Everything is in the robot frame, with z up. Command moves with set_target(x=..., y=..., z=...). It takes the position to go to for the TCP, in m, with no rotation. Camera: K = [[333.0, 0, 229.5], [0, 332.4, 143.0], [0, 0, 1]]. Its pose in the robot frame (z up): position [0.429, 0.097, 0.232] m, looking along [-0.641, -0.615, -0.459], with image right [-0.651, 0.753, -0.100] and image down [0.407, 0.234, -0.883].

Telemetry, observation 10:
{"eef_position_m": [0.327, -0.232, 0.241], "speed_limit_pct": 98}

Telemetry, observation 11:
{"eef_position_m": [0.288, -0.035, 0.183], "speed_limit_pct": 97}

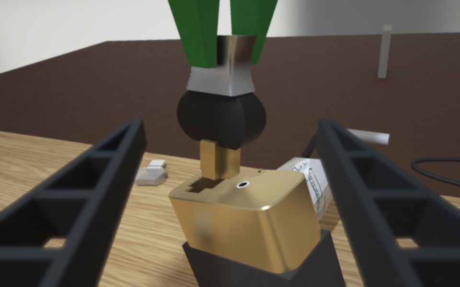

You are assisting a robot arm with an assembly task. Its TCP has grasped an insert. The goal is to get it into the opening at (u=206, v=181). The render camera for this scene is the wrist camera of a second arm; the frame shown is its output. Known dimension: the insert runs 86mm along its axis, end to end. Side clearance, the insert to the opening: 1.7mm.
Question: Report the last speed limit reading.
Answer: 97%

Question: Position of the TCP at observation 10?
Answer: [0.327, -0.232, 0.241]
